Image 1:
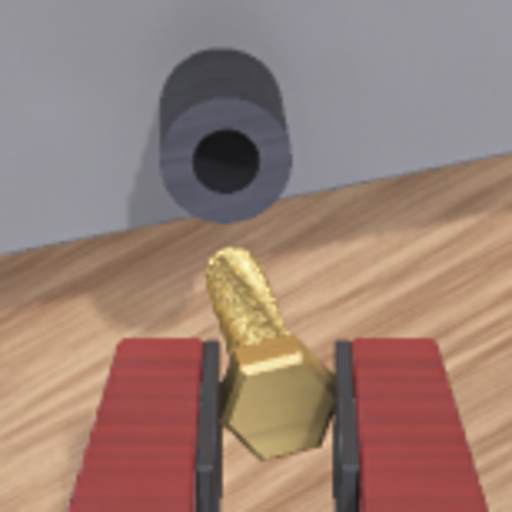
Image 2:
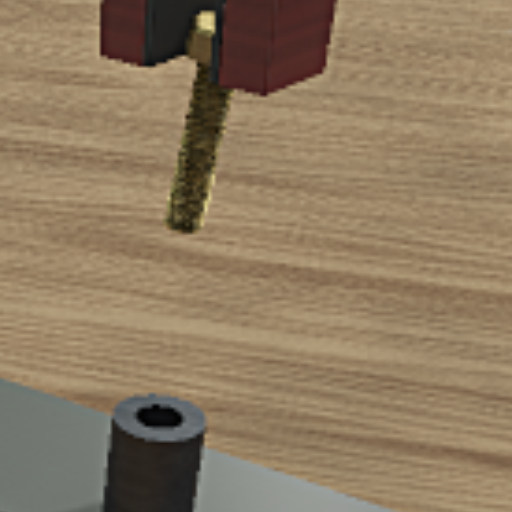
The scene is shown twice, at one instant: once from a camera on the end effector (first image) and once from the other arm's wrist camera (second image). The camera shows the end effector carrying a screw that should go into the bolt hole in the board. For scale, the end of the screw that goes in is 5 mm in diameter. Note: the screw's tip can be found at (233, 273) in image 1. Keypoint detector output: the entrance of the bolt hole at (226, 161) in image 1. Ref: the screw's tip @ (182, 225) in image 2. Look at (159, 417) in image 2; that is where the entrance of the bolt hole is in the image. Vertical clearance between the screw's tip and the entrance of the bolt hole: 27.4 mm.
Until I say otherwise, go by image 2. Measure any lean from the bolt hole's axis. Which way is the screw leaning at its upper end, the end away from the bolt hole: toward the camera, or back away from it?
Toward the camera

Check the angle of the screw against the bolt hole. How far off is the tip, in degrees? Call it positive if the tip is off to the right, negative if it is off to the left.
-4.9°

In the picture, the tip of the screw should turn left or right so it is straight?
right
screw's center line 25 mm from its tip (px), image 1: (280, 406)
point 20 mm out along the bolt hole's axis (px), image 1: (233, 240)
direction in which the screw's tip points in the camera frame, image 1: [-0.15, -0.35, 0.92]
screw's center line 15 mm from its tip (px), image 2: (207, 112)
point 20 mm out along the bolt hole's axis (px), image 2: (176, 281)
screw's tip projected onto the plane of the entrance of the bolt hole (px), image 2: (158, 416)
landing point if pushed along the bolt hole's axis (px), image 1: (223, 161)

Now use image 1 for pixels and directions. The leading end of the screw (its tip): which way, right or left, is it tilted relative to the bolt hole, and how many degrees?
Left, 5.8°

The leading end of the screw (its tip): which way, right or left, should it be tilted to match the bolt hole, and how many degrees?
Right, 5.8°
